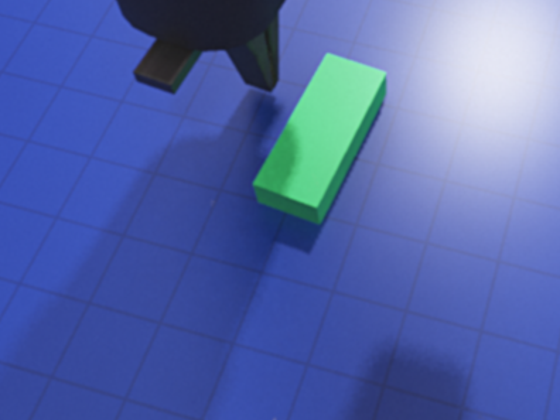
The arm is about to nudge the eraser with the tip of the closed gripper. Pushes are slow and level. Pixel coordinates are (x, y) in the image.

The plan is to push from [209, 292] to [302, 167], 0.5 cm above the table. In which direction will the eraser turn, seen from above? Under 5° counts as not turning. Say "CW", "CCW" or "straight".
straight
